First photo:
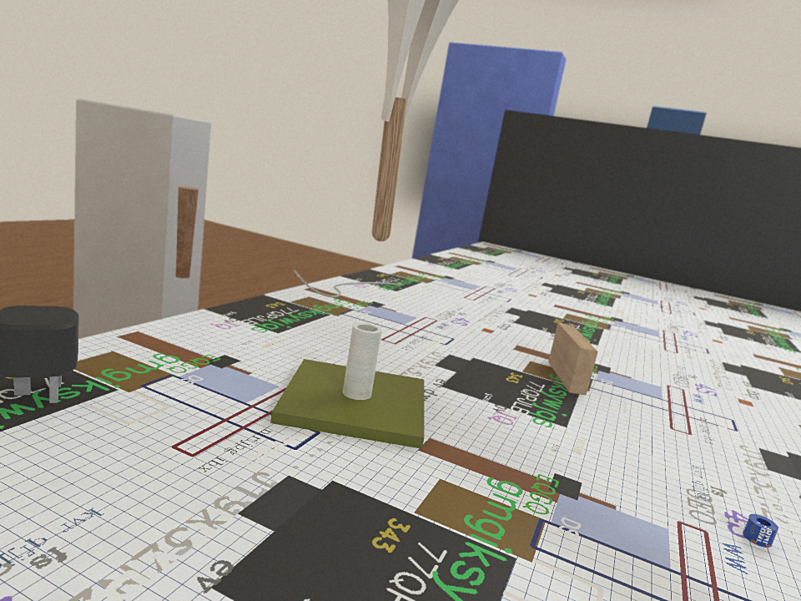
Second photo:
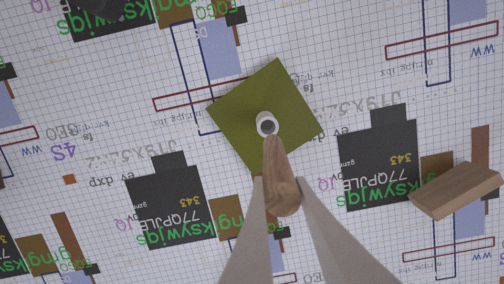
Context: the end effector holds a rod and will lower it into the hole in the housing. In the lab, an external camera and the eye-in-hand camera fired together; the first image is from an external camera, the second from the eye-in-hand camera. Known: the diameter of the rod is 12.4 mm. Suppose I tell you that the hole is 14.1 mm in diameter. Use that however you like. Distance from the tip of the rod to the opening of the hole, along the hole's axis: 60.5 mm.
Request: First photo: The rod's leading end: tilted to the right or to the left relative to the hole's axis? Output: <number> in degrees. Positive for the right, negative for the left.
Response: 2
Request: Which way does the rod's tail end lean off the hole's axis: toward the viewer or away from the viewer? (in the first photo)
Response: Toward
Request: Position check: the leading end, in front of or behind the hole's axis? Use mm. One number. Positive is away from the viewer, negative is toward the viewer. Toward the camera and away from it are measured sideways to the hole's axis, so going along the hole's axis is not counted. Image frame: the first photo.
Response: 0
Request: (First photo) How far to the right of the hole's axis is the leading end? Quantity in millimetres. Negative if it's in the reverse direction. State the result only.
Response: -1
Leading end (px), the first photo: (379, 241)
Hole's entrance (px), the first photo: (367, 327)
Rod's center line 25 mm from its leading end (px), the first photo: (384, 203)
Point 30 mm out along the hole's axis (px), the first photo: (373, 285)
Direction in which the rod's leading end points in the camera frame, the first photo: [-0.13, 0.95, 0.29]
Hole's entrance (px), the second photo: (267, 127)
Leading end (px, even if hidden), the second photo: (272, 141)
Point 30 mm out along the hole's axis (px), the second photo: (270, 133)
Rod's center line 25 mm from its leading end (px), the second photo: (273, 150)
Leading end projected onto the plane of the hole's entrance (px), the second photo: (267, 127)
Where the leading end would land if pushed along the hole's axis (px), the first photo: (366, 327)
